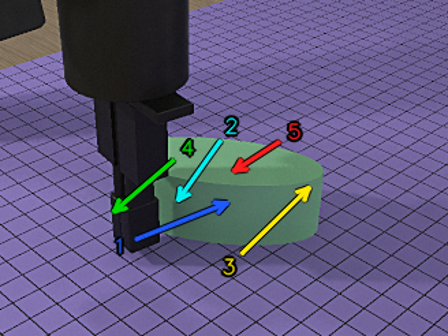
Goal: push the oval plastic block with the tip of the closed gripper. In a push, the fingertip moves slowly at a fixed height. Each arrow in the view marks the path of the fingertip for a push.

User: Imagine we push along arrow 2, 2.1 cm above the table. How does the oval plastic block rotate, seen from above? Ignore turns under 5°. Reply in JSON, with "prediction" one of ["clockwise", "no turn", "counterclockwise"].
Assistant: {"prediction": "counterclockwise"}
